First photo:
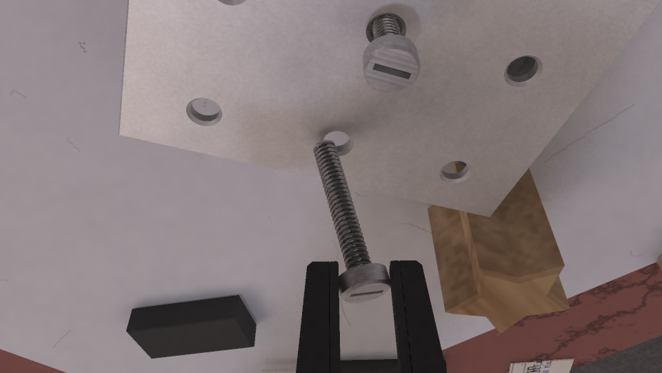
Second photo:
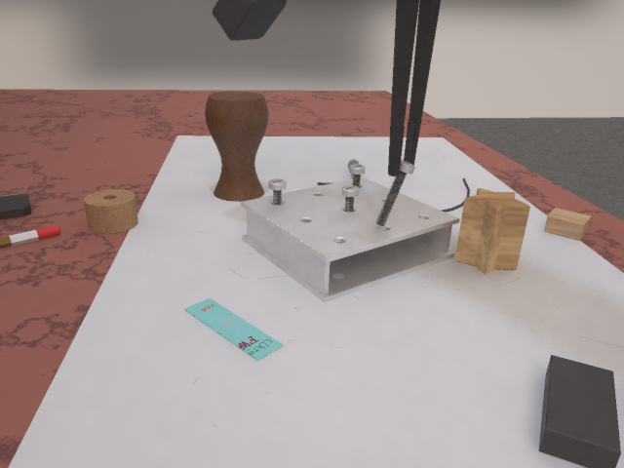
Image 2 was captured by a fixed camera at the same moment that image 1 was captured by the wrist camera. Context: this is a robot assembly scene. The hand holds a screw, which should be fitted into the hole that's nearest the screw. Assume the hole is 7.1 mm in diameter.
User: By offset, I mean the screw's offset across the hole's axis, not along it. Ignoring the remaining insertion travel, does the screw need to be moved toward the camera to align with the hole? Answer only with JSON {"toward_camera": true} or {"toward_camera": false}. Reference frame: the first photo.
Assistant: {"toward_camera": false}

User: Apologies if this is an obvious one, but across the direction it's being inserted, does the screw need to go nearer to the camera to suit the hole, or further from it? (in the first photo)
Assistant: further

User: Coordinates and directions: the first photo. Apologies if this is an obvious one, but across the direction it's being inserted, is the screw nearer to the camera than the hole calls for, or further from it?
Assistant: nearer

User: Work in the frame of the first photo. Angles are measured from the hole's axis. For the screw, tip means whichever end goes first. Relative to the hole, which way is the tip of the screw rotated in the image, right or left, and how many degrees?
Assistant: Left, 13 degrees

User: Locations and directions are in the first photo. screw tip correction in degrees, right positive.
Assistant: 13

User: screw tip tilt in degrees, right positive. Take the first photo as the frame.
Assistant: -13

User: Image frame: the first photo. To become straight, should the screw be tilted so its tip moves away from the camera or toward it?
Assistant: It should be tilted so its tip moves away from the camera.

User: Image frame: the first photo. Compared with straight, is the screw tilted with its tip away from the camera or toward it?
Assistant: It's tilted with its tip toward the camera.

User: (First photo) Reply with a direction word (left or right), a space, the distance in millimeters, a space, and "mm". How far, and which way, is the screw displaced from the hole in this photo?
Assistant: left 3.3 mm

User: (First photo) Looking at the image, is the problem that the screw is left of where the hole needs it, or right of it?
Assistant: It's left of it.

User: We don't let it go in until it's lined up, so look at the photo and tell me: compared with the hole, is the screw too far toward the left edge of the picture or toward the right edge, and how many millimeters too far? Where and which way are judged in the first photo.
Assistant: Toward the left edge, 3.3 mm
